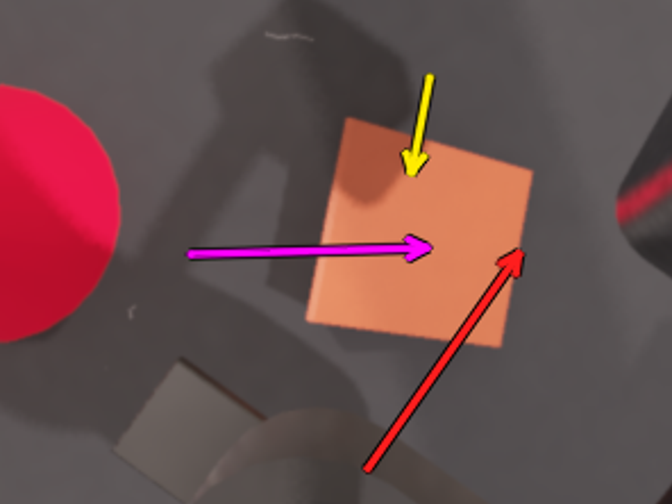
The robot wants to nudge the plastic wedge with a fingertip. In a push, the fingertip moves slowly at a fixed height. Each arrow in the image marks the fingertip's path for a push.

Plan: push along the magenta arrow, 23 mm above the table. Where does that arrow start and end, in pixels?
From (190, 254) to (426, 247)

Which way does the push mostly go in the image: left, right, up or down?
right

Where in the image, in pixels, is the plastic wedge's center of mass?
(399, 234)

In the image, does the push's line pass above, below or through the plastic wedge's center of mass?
Below it

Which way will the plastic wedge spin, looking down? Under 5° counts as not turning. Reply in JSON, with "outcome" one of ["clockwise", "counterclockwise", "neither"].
{"outcome": "counterclockwise"}
